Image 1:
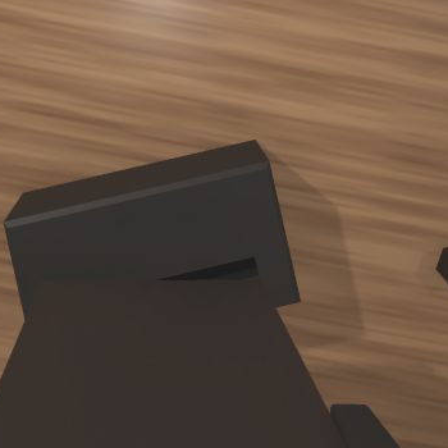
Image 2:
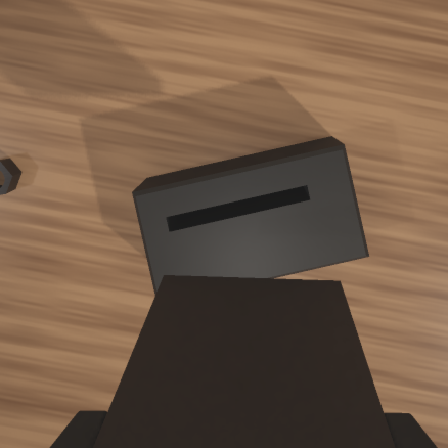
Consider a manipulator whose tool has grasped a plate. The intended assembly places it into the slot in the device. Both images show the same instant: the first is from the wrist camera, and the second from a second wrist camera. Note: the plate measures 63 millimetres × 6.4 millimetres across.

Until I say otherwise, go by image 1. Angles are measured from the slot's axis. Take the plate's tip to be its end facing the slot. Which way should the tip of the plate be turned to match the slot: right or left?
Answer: Right
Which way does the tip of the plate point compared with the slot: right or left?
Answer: Left
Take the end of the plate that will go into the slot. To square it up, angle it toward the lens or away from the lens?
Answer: Toward the lens
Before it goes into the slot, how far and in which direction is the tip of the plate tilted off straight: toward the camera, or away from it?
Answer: 6° away from the camera
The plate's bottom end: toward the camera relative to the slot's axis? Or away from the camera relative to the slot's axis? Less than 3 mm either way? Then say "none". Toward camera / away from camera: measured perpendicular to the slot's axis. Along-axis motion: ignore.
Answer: Toward
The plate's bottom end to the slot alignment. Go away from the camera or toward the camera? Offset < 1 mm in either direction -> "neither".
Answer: Away
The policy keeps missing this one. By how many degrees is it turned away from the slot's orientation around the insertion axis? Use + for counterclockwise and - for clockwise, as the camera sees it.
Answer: -14°
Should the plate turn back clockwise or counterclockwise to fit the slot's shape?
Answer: counterclockwise
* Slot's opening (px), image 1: [168, 286]
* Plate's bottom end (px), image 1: [152, 291]
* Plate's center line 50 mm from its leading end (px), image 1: [158, 425]
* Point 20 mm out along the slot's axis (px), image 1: [169, 325]
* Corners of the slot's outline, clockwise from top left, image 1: [77, 298], [254, 256], [258, 275], [82, 317]
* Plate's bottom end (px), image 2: [251, 285]
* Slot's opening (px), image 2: [238, 208]
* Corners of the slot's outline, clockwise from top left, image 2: [165, 217], [307, 185], [310, 200], [169, 232]
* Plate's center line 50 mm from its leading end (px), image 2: [246, 419]
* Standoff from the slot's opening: 31.7 mm
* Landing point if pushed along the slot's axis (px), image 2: [250, 248]
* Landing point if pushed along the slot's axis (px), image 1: [153, 237]
